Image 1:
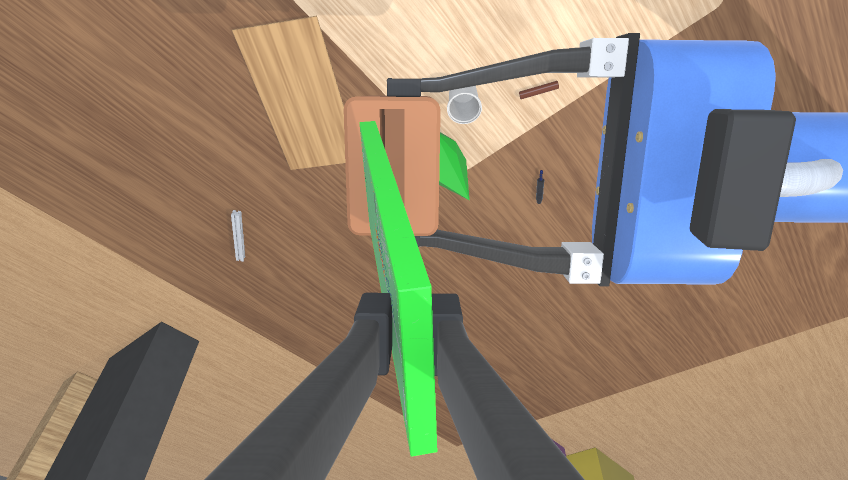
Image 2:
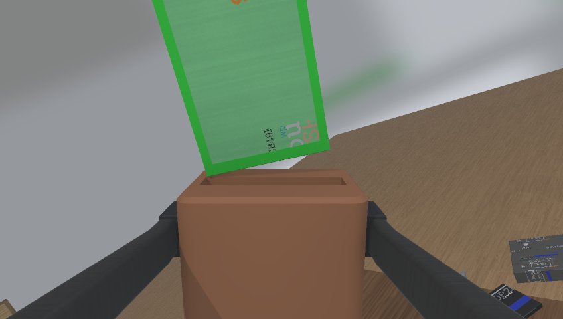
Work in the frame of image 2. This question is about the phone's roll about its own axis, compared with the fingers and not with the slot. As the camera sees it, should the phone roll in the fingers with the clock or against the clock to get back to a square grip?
with the clock
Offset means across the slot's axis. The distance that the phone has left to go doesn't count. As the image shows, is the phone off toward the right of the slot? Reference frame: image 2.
No
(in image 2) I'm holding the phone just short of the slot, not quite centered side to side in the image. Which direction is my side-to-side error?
Leftward.
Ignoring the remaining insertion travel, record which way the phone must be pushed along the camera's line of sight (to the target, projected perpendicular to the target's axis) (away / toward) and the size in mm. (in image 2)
Toward, 9 mm
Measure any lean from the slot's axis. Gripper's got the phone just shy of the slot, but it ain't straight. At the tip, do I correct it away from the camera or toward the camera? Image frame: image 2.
Toward
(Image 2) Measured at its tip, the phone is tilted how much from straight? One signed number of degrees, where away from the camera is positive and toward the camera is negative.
+9.9°
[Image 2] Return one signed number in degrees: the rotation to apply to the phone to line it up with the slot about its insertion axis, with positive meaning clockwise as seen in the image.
3.8
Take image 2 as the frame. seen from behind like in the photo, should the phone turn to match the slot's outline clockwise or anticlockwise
clockwise
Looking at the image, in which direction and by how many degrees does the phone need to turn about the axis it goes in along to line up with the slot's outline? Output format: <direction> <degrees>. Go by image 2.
clockwise 3.8
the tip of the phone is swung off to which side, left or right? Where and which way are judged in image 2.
right
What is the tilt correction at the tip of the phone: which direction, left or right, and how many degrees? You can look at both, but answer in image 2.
Left, 11.9°
